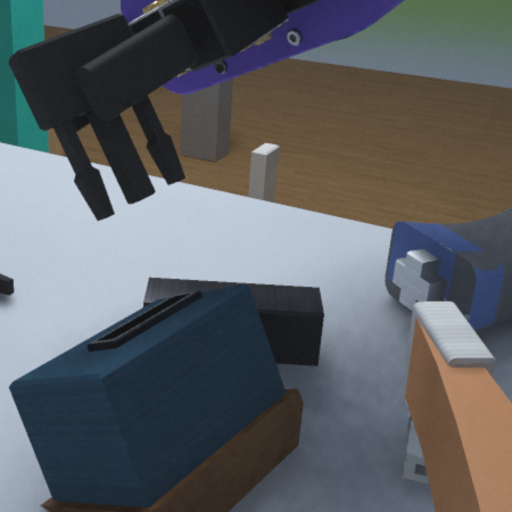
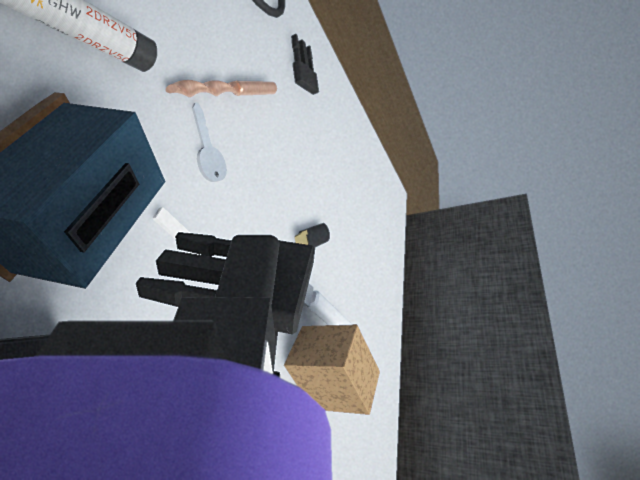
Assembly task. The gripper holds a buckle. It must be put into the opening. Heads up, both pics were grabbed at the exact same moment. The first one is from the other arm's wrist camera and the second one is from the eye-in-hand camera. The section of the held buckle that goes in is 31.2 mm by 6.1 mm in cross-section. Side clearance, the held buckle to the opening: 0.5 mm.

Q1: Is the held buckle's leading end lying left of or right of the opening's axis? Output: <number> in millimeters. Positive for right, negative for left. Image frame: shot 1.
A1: +9.9
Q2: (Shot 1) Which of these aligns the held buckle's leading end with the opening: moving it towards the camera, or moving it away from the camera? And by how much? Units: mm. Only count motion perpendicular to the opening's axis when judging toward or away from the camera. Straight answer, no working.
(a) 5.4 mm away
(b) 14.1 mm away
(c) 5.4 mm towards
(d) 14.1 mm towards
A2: d
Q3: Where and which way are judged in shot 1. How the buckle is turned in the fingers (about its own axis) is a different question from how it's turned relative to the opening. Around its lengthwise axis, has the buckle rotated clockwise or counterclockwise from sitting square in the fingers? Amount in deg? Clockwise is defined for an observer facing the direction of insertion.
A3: Clockwise, 5.8°
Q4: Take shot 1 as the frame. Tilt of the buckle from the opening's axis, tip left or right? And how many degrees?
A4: Right, 5.2°
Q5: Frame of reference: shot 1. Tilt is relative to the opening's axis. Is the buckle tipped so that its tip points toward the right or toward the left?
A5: Its tip points toward the right.
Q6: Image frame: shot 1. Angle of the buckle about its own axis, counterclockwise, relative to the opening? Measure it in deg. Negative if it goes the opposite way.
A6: -16.2
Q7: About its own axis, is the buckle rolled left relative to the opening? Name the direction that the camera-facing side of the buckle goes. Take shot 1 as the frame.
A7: Yes
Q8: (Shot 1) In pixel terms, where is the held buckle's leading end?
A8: (142, 199)
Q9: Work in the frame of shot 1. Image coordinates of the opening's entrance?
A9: (145, 316)
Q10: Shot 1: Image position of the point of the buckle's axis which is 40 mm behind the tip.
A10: (79, 64)
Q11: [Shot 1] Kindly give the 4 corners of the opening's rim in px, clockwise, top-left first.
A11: (94, 341), (173, 296), (192, 292), (113, 339)
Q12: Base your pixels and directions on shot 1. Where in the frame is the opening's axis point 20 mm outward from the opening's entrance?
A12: (119, 245)
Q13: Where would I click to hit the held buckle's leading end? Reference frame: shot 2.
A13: (160, 261)
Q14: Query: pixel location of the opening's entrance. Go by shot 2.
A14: (108, 205)
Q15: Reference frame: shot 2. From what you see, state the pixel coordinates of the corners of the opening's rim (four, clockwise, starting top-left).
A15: (129, 169), (136, 183), (86, 246), (75, 232)
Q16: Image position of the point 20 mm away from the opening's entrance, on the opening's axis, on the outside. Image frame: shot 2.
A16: (159, 214)
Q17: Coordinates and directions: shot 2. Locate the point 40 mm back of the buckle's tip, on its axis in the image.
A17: (281, 281)
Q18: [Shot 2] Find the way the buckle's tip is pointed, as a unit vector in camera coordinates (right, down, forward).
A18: [-0.99, -0.16, 0.06]
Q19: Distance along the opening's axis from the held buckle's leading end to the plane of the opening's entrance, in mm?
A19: 28.4 mm
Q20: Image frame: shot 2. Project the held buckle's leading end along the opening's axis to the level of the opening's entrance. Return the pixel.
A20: (83, 247)
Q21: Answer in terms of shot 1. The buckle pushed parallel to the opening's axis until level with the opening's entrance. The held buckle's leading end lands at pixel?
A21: (176, 294)
